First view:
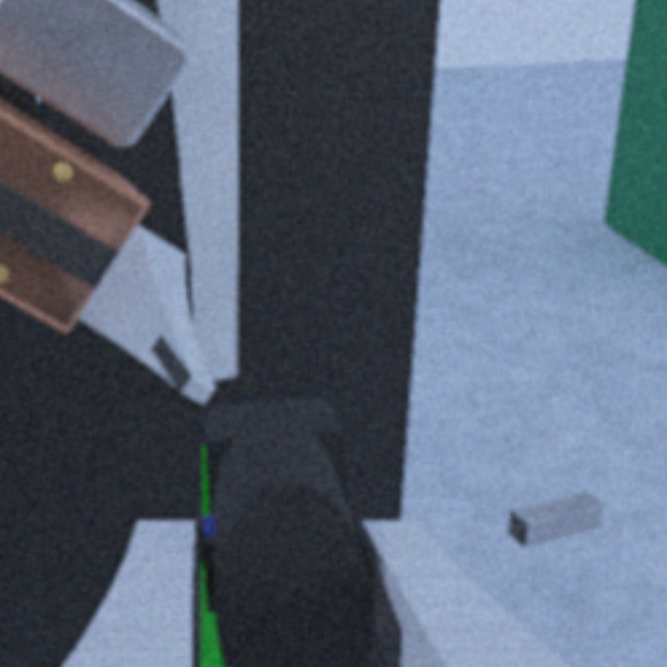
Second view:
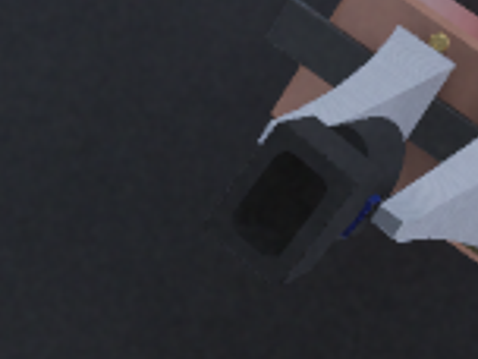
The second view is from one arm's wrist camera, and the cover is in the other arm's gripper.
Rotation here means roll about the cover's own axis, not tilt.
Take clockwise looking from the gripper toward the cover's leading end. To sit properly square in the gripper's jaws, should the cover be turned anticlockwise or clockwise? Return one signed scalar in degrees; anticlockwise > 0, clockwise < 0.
-4
